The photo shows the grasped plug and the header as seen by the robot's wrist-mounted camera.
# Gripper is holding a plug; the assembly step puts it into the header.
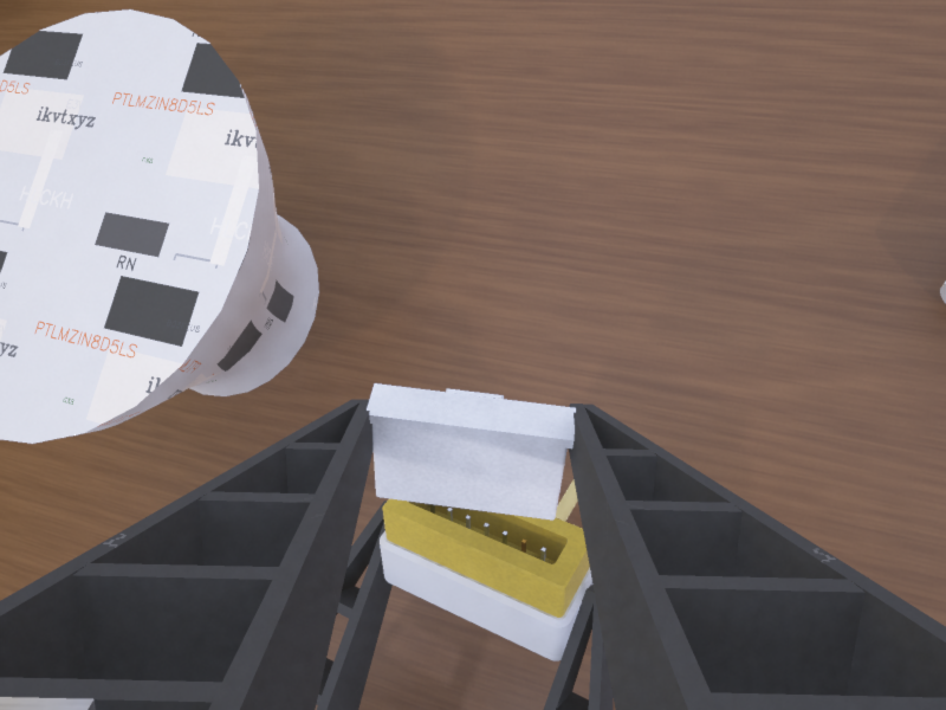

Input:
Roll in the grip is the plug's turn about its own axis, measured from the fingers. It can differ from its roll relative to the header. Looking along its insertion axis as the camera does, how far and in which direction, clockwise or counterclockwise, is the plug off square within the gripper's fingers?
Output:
It's 6.8° clockwise off square in the fingers.
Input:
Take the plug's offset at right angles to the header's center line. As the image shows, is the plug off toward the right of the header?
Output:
No
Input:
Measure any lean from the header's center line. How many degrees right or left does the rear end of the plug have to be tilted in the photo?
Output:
3.0° left.
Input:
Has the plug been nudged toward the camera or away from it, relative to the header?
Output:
Toward it
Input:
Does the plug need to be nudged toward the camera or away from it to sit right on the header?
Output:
Away from it
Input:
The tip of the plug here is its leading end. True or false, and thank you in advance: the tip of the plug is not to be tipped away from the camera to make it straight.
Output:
True
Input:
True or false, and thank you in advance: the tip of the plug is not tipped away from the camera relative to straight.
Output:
False
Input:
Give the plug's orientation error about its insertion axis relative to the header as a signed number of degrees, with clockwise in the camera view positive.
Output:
-21.3°
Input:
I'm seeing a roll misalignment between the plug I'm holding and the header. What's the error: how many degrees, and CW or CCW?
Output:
21.3° CCW
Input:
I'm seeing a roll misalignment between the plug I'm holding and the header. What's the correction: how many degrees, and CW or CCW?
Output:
21.3° CW
